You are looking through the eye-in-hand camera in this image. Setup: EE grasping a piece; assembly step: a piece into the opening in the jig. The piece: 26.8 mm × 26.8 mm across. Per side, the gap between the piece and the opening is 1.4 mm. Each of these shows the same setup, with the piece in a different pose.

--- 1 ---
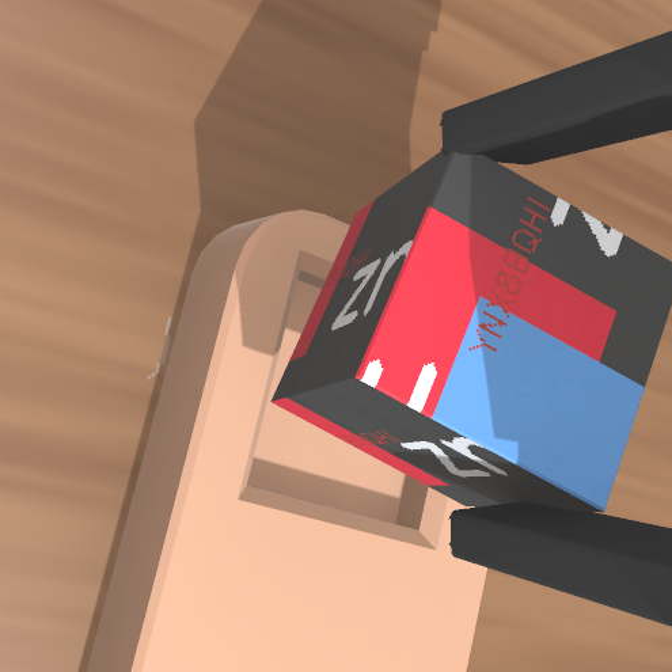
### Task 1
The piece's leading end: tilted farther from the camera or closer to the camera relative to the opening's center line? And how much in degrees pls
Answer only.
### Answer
farther, 13 deg

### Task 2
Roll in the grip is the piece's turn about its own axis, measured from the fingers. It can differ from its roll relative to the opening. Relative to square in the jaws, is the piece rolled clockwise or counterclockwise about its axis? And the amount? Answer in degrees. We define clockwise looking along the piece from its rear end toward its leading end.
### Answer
clockwise, 29 deg

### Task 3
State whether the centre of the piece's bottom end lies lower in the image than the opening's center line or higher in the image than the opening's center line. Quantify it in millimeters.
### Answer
higher, 6.6 mm

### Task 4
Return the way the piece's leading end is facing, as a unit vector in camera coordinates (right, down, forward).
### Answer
[-0.17, 0.19, 0.97]

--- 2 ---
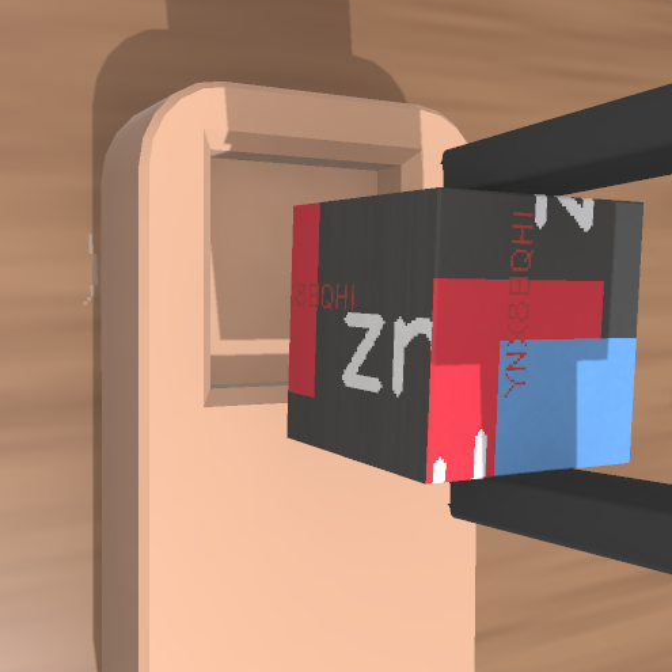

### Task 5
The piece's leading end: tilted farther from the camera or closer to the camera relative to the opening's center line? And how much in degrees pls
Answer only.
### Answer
0 deg

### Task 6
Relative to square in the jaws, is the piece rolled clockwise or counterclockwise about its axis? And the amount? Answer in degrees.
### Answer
0 deg

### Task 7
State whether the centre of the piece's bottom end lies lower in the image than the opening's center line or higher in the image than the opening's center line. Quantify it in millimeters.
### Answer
lower, 6.5 mm

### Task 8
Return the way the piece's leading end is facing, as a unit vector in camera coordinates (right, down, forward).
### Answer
[-0.38, -0.06, 0.92]

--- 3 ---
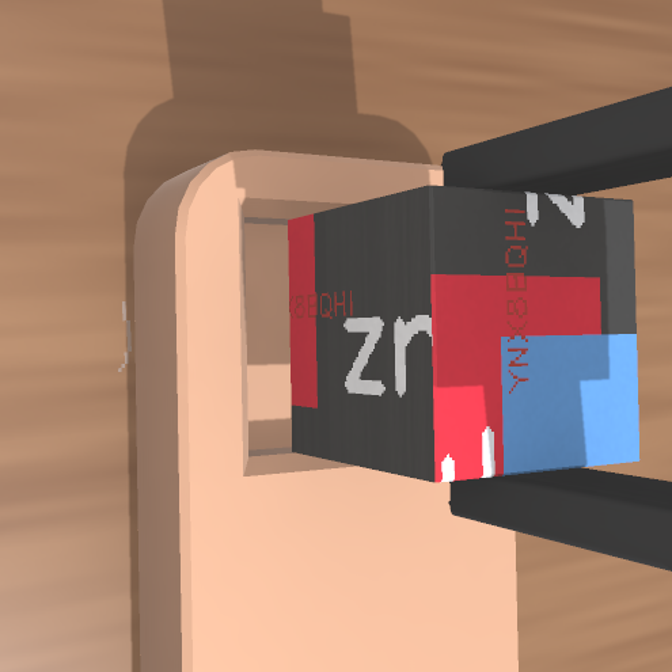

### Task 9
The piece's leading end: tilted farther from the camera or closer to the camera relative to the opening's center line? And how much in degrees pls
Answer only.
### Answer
0 deg

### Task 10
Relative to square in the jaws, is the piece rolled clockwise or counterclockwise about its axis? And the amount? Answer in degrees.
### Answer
0 deg

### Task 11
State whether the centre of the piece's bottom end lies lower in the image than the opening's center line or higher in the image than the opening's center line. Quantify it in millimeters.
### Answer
0.0 mm

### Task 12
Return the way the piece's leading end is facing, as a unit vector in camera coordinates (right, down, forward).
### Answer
[-0.38, 0.02, 0.92]
